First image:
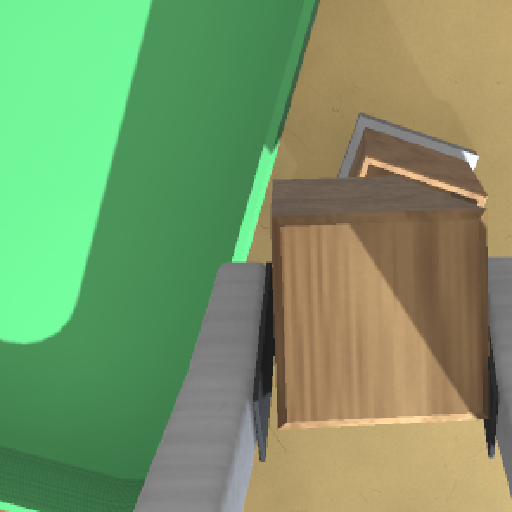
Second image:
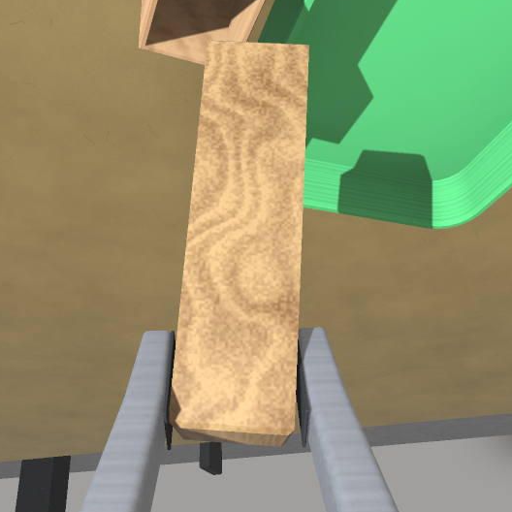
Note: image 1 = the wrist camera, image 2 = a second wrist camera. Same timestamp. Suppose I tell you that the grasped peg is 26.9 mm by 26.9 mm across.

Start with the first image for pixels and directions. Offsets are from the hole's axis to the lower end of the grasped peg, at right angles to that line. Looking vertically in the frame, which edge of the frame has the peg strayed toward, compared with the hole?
The top edge

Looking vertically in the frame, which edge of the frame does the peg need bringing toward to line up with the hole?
The bottom edge

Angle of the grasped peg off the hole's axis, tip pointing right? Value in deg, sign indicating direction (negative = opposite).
-5

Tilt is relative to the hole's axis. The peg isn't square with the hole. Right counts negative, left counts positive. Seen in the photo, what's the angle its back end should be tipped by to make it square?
5°

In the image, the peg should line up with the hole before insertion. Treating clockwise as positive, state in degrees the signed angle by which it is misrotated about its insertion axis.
-20°

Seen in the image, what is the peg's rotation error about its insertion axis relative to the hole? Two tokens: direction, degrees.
anticlockwise 20

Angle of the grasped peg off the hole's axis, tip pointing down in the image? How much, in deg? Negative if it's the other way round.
8

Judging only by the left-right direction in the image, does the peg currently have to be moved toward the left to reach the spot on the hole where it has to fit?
No

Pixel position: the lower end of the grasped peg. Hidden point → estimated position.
(335, 237)

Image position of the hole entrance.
(404, 235)

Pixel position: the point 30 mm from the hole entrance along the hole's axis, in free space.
(410, 268)

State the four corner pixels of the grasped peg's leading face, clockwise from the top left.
(278, 184), (389, 181), (392, 290), (282, 294)

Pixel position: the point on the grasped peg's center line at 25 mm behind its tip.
(343, 250)

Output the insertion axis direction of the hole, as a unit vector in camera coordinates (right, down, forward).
[0.01, -0.21, 0.98]

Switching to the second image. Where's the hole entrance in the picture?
(201, 21)

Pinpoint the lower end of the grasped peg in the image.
(257, 73)

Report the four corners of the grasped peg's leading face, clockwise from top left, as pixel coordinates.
(212, 40), (304, 44), (296, 102), (216, 98)

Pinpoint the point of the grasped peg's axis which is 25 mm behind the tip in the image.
(251, 149)

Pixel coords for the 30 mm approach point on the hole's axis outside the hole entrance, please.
(200, 98)

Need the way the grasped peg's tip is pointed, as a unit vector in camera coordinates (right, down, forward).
[0.07, -0.95, 0.32]

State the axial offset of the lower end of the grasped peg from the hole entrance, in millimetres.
17.0

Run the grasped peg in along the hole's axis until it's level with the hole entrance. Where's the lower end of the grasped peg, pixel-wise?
(255, 31)

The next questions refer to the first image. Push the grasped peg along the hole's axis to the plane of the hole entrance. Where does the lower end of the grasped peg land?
(337, 220)
